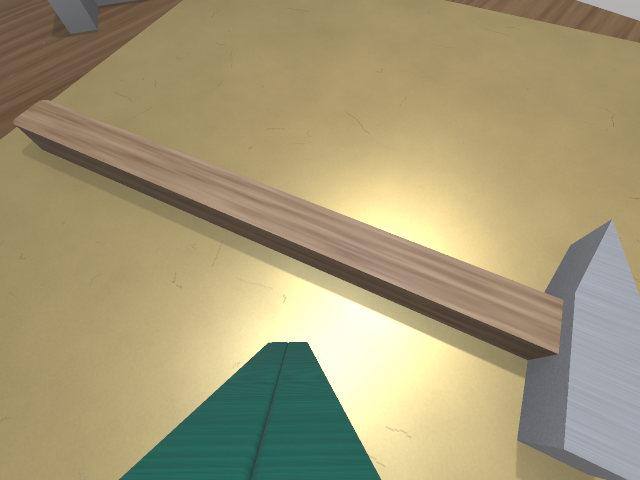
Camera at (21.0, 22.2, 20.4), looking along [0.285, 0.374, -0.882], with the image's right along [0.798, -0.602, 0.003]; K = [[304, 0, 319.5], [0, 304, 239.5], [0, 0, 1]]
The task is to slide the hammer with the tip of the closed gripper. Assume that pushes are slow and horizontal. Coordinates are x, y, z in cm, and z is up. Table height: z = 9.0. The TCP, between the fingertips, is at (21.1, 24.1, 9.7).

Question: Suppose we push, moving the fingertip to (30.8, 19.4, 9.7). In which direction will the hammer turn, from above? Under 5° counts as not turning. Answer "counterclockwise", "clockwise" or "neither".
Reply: clockwise
